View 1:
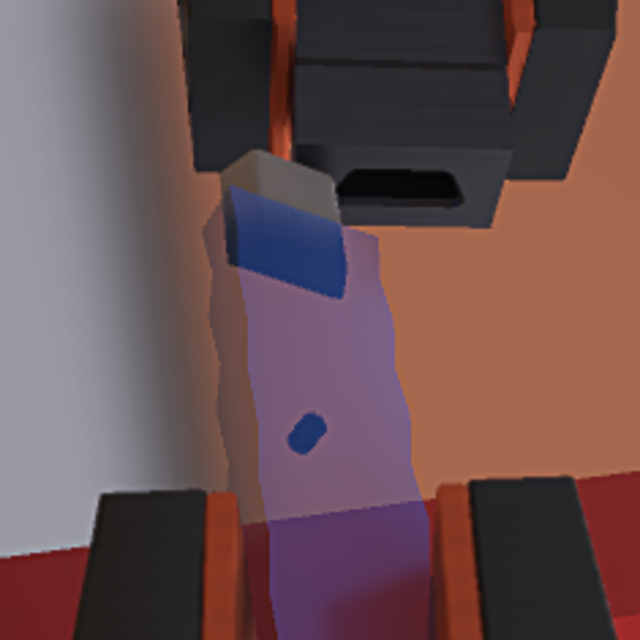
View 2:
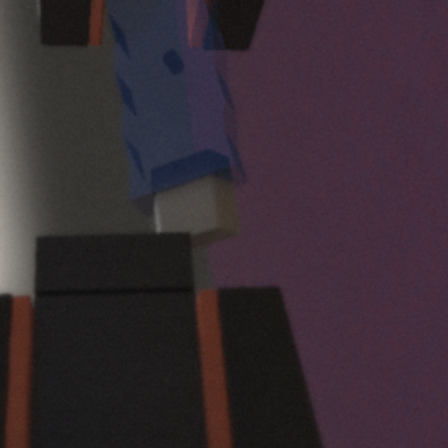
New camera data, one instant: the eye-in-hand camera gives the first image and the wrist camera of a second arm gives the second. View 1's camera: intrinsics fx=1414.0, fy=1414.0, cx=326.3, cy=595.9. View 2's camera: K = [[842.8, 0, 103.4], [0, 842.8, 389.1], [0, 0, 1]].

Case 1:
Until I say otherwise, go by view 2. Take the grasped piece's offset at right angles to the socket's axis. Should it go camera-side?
No.
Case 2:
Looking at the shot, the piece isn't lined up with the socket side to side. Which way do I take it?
Left
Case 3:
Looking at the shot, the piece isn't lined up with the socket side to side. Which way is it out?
Right
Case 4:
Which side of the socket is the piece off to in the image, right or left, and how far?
Right, 8.3 mm
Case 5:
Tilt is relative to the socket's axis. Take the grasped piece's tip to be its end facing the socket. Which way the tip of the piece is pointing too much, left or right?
It points too much to the right.
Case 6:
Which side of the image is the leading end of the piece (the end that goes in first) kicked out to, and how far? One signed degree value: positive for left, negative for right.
-4°
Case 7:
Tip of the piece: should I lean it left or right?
Left.
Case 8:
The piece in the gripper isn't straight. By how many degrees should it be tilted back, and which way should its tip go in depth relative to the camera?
13°, tip toward the camera
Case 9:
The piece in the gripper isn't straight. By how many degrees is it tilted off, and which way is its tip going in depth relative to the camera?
13°, tip away from the camera
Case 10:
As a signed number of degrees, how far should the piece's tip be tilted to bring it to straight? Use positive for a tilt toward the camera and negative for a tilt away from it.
+13°
